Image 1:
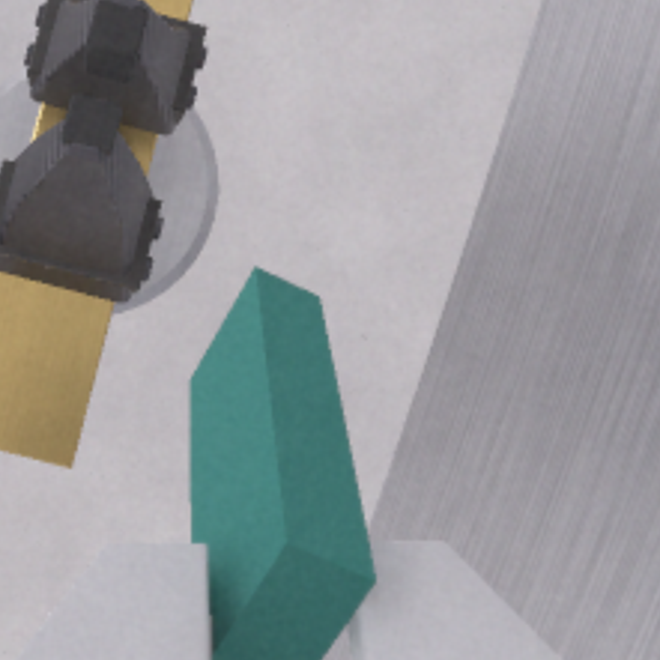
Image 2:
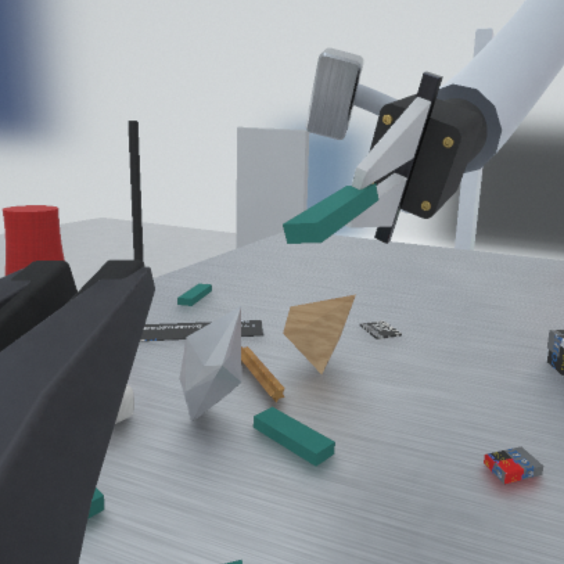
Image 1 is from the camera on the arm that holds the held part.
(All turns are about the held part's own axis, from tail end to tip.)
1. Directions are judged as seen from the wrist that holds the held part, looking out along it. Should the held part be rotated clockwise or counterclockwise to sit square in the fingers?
counterclockwise
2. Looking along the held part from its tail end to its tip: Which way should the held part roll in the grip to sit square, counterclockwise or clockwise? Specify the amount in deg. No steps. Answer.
counterclockwise, 27.0 degrees
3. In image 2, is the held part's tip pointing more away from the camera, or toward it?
toward
